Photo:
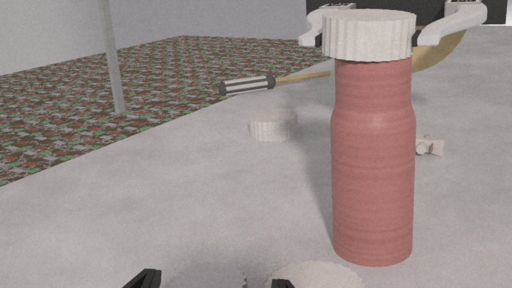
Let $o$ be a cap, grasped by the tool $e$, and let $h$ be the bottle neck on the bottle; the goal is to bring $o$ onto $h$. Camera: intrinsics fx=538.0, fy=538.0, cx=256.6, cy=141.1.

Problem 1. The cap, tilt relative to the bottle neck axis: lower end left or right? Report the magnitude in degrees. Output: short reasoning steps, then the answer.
Lower end at (366, 51)
10 mm back along its center line: (368, 26)
If it were straight, that would be at (366, 26)
The difference has a component of 1.5 px right
At about 2.61 px/mm, that's 1.5 / 2.61 = 0.6 mm
Its upper end leans asin(0.6 / 10) = 3° that way, so its lower end points left
So: 3° left
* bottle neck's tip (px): (372, 55)
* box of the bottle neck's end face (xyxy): [336, 48, 410, 62]
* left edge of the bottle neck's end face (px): (336, 56)
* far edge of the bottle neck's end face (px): (372, 48)
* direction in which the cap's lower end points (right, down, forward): [0.02, 0.93, 0.36]
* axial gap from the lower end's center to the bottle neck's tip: 1.2 mm
